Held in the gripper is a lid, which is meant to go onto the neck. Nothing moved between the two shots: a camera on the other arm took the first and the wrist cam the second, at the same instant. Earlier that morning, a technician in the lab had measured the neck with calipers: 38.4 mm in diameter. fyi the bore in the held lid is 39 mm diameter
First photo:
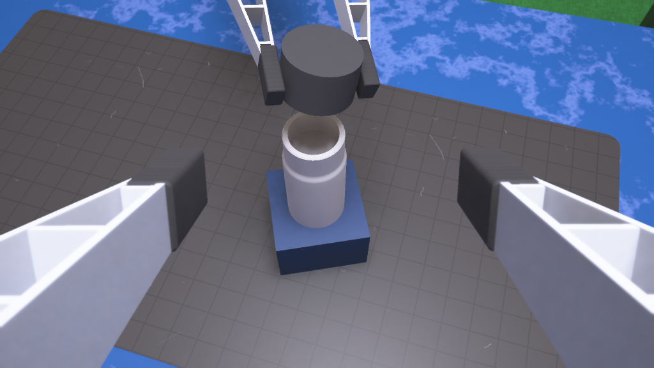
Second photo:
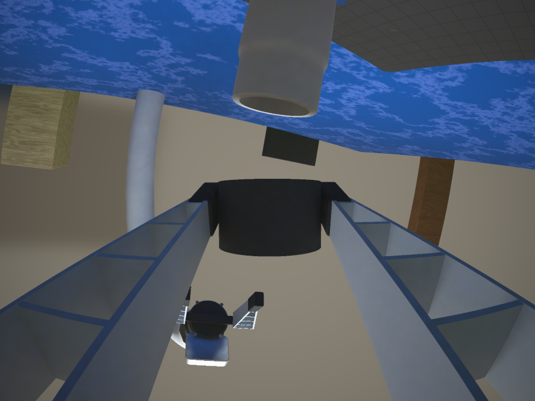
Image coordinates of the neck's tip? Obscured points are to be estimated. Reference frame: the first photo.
(313, 133)
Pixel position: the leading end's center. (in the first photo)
(316, 89)
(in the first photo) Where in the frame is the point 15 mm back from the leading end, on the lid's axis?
(319, 68)
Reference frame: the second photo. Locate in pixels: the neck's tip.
(274, 107)
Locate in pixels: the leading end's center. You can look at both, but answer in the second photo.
(269, 181)
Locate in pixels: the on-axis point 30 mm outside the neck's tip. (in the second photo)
(262, 173)
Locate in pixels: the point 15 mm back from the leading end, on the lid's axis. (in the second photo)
(269, 217)
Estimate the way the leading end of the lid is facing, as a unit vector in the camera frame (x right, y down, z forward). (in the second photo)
[0.00, -1.00, -0.02]
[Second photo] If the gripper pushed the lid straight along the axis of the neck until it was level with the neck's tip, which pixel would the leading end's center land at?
(282, 105)
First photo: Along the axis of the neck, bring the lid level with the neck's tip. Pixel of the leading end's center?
(317, 125)
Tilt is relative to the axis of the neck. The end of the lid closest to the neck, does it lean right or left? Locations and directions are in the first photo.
It leans left.
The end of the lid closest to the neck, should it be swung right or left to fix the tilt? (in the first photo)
It should be swung right.
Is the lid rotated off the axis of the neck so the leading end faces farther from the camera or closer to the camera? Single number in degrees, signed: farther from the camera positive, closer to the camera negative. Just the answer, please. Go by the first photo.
-7.1
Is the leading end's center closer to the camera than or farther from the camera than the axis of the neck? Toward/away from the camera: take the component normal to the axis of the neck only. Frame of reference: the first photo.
farther
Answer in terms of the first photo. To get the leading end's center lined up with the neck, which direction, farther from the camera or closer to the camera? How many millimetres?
6.1 mm closer
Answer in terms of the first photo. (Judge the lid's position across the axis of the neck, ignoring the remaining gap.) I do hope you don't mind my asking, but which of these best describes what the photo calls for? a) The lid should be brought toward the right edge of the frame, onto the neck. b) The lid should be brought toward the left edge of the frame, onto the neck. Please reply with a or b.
b
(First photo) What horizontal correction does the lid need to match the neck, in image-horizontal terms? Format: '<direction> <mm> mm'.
left 2.4 mm
